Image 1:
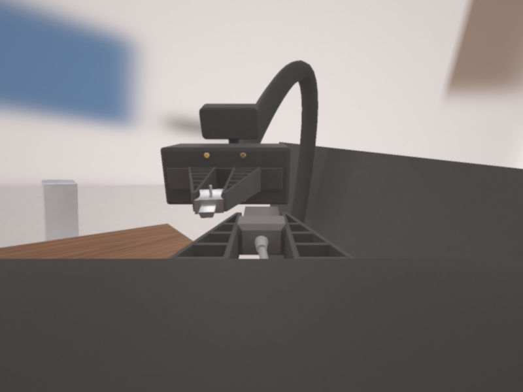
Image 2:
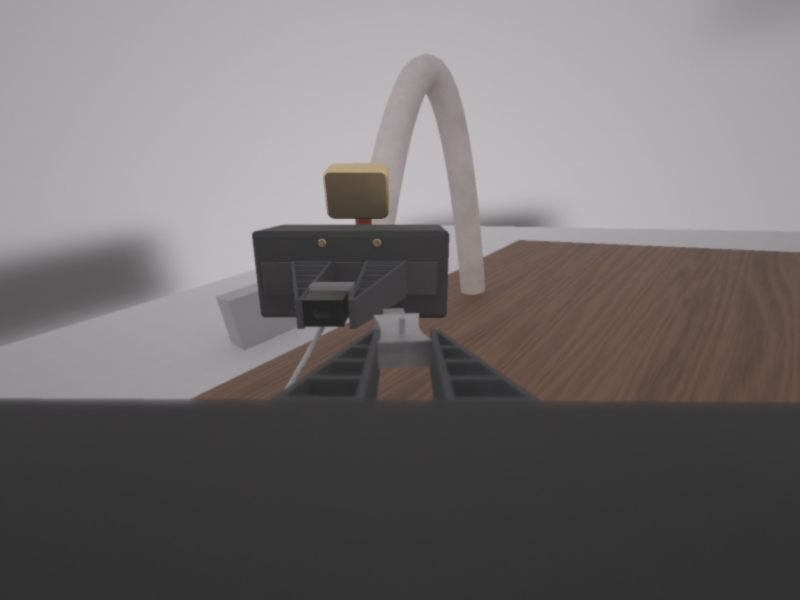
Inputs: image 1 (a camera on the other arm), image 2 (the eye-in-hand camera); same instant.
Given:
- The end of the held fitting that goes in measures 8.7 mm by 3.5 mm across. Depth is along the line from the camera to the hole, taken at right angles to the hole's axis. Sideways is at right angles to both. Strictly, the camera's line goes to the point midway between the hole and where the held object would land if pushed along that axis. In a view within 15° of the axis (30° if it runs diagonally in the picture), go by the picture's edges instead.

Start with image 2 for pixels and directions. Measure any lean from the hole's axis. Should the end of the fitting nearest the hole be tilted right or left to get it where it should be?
right

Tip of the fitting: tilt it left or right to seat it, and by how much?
Right by 7°

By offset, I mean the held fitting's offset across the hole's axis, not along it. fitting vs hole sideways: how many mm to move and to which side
26.6 mm, left

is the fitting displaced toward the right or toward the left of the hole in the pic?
toward the right

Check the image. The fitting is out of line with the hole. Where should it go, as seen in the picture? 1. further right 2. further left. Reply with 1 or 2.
2

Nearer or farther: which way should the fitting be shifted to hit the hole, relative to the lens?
Farther

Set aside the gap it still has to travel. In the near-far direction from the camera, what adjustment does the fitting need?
Move it farther from the camera.
